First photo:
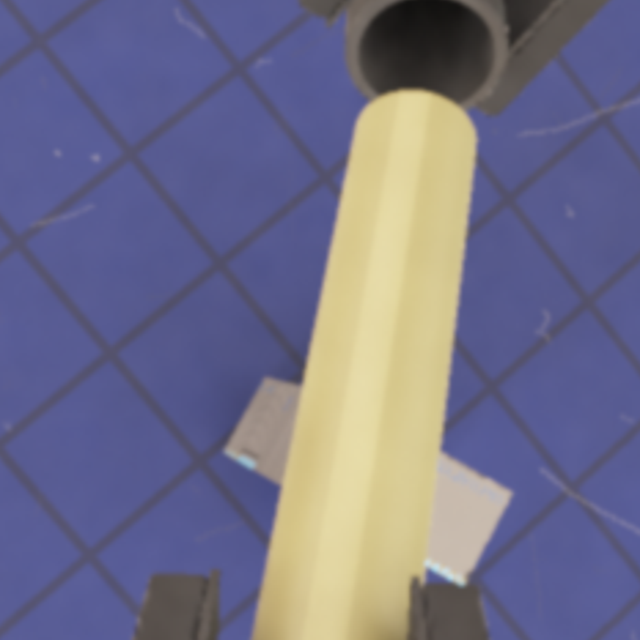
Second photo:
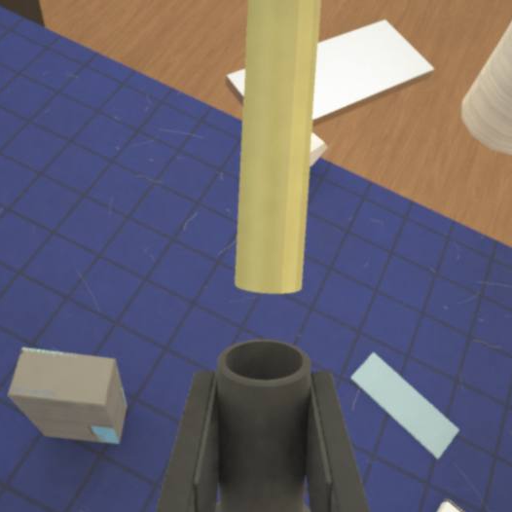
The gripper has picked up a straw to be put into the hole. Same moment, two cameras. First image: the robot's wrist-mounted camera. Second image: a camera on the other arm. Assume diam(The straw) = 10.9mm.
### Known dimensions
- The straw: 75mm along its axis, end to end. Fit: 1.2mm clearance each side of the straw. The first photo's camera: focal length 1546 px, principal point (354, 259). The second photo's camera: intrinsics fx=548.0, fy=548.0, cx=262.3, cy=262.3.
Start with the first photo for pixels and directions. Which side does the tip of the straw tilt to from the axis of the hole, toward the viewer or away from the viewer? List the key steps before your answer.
If it were straight, the straw would be seen about 35° from end-on
It's seen about 41° from end-on
Its back end leans 41 - 35 = 6° away from the viewer, so its tip points toward the viewer
Answer: Toward
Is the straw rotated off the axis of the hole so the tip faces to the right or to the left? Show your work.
Tip at (415, 138)
50 mm back along its center line: (338, 616)
If it were straight, that would be at (430, 573)
The difference has a component of 96.3 px to the left
At about 15.08 px/mm, that's 96.3 / 15.08 = 6.4 mm
Its back end leans asin(6.4 / 50) = 7° that way, so its tip points to the right
Answer: Right
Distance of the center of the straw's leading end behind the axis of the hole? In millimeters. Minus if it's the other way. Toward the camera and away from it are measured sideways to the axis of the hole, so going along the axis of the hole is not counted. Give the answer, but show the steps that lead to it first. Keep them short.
The first photo: tip at (415, 138), hole at (426, 54)
The second photo: tip at (268, 285), hole at (264, 359)
Let g be the gap along the axis, d the offset away from the first photo's camera, and s the offset to the right in the first photo
s ≈ -1.3 mm
In the first photo it looks 7.4 mm out along the axis: 0.52 g + 0.85 d + 0.01 s = 7.4
In the second photo it looks 11.9 mm out along the axis: 0.88 g + 0.38 d - 0.3 s = 11.9
Solving: g = 12.7 mm, d = 1.0 mm
Answer: +1.0
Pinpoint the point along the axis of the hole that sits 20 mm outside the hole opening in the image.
(432, 176)
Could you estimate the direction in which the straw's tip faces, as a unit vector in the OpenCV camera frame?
[0.13, -0.70, 0.70]
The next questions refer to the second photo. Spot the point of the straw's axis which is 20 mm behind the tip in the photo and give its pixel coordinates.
(275, 161)
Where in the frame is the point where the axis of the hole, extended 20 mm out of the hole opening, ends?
(266, 245)
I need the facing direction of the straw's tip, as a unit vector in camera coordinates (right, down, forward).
[-0.05, 0.98, 0.17]
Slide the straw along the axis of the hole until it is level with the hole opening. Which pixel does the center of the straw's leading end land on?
(266, 354)
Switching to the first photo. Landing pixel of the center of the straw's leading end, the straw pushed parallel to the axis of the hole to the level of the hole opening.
(413, 64)
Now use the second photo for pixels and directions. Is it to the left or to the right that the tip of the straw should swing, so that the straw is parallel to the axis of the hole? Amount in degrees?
2° right
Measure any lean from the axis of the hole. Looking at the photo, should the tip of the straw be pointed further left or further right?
It should be pointed further right.
